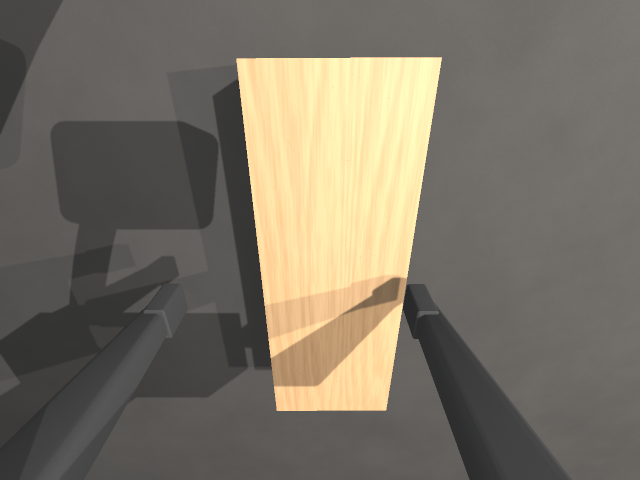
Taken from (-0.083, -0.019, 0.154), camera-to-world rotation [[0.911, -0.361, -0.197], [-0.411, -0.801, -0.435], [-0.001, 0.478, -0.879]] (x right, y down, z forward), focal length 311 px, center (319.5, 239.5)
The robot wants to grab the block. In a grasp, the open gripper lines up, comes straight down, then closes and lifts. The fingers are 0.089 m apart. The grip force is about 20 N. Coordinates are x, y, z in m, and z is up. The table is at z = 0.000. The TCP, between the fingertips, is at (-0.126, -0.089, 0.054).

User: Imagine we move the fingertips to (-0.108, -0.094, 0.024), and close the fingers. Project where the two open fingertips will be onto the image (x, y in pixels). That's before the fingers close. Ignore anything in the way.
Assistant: (246, 252) and (427, 253)

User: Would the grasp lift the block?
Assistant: Yes
